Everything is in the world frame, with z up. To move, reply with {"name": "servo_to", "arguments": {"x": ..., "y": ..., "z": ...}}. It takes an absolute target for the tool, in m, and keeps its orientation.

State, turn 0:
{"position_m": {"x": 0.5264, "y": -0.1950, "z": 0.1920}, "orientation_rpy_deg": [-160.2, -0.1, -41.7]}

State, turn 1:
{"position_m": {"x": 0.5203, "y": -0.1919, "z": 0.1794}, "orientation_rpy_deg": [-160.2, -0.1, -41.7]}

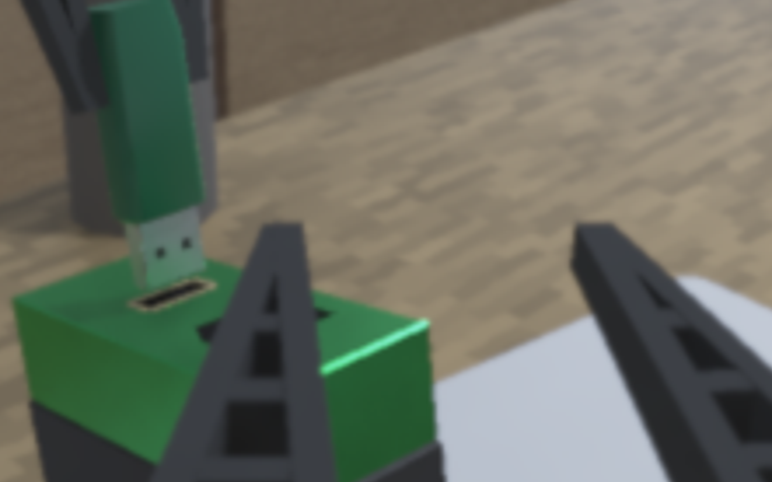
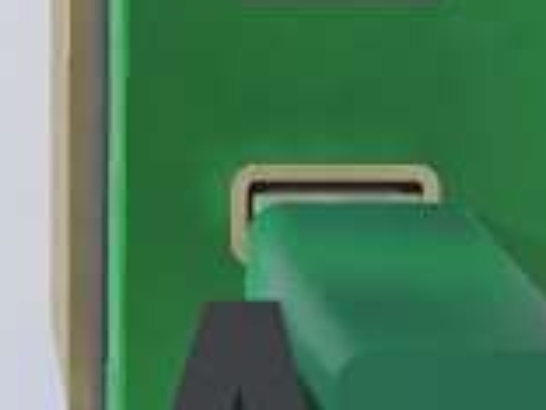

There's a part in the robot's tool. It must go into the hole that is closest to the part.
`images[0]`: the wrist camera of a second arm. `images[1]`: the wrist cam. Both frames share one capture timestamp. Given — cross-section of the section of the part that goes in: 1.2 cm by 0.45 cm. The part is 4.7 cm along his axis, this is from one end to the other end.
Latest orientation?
[-160.2, -0.1, -41.7]
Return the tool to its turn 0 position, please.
{"name": "servo_to", "arguments": {"x": 0.5264, "y": -0.1950, "z": 0.1920}}
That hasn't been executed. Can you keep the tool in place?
{"name": "servo_to", "arguments": {"x": 0.5203, "y": -0.1919, "z": 0.1794}}
